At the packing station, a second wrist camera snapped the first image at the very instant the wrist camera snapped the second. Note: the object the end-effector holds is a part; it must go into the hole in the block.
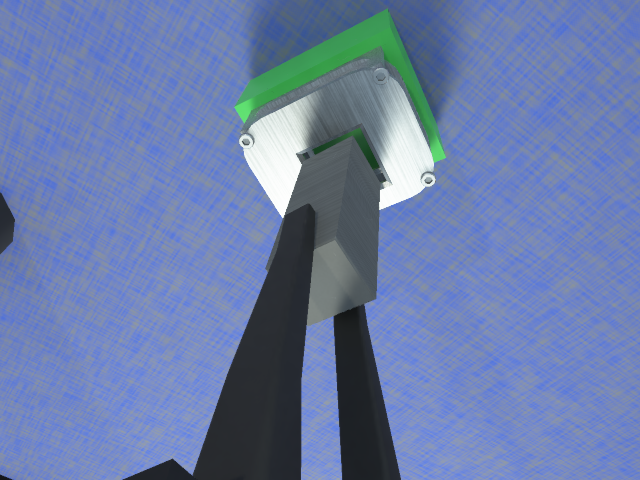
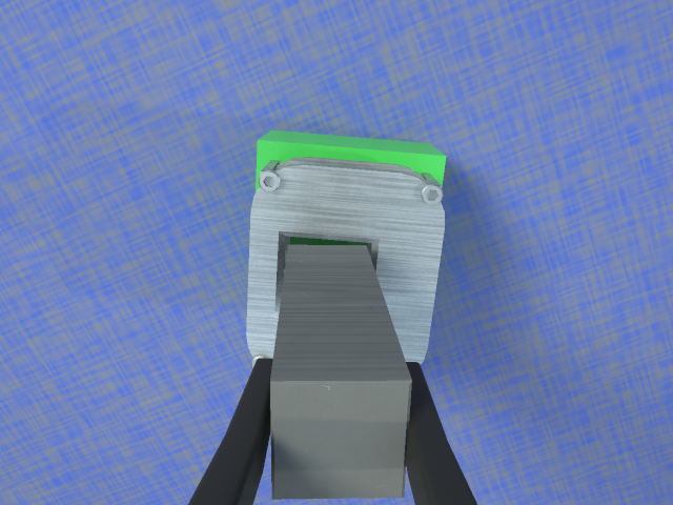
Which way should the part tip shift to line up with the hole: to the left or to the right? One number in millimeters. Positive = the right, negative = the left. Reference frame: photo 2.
0
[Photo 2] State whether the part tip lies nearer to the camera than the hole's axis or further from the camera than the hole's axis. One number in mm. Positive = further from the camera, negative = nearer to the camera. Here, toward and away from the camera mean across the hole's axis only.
-1
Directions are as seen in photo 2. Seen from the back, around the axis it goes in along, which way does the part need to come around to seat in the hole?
Clockwise
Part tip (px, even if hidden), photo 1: (341, 171)
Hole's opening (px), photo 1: (344, 169)
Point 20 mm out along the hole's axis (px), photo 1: (342, 191)
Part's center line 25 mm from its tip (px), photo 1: (337, 197)
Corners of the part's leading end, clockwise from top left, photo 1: (305, 161), (352, 136), (378, 181), (332, 204)
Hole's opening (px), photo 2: (325, 282)
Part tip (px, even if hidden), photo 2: (326, 281)
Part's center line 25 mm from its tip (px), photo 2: (329, 312)
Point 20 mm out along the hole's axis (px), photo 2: (323, 306)
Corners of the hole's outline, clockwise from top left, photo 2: (285, 237), (372, 244), (364, 324), (280, 318)
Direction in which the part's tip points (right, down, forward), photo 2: [-0.05, -0.30, 0.95]
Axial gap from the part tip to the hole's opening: 2 mm
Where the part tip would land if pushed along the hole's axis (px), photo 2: (326, 279)
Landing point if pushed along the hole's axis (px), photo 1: (342, 169)
